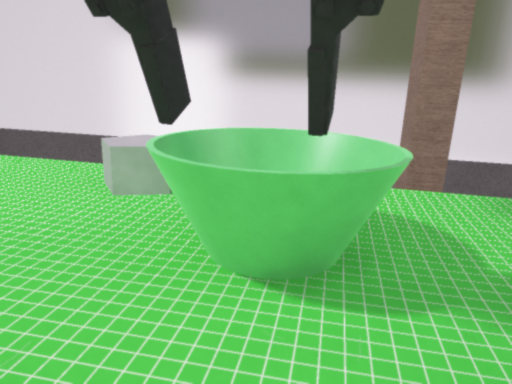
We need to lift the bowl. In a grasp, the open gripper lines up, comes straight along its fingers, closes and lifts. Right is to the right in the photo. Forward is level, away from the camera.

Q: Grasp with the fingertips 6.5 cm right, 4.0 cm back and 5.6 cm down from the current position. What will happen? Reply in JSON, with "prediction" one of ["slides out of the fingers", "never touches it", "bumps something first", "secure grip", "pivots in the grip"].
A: {"prediction": "bumps something first"}
